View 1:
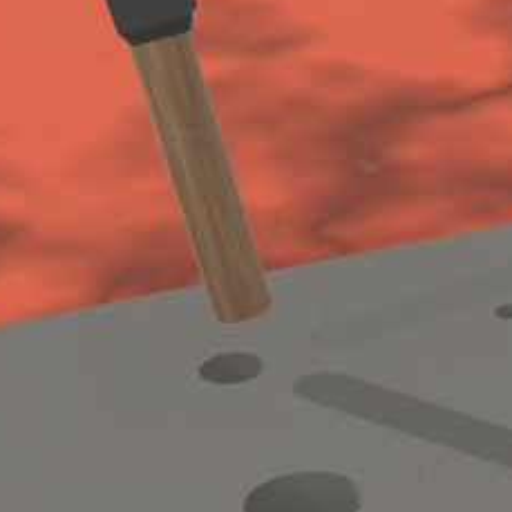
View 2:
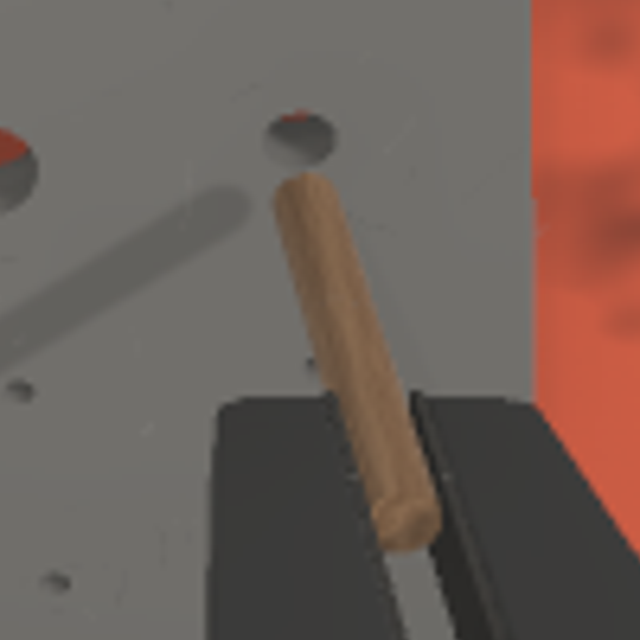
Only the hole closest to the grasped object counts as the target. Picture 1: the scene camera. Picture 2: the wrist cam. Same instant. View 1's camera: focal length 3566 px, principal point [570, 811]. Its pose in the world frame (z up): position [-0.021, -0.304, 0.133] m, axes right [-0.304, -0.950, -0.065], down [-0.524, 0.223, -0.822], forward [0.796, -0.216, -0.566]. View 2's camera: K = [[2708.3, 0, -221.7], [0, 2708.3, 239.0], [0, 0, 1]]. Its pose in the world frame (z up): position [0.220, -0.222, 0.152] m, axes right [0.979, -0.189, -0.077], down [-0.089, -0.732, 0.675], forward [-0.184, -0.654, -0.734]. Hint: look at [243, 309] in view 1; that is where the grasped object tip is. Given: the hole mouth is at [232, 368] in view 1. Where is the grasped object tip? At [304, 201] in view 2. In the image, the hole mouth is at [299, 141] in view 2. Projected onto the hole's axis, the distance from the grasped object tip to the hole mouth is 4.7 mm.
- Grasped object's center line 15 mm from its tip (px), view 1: [186, 125]
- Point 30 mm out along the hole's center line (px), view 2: [330, 461]
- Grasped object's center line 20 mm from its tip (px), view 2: [357, 374]
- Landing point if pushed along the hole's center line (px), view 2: [300, 157]
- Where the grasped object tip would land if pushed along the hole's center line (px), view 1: [250, 364]
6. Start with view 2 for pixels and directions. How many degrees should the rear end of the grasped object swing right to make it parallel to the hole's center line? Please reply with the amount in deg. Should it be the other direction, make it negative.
-6.2
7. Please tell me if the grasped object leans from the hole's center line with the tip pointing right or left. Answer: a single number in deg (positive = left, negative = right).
6.2
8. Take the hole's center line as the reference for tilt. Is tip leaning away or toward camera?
away
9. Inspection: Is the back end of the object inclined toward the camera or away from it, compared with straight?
The back end is inclined 8.5° toward the camera.
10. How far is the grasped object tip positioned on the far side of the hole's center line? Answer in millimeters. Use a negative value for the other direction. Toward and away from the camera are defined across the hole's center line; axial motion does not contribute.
1.4
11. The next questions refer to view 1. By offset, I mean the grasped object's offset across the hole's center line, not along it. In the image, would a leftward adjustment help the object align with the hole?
Yes
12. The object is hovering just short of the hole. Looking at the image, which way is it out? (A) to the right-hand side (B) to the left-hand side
A
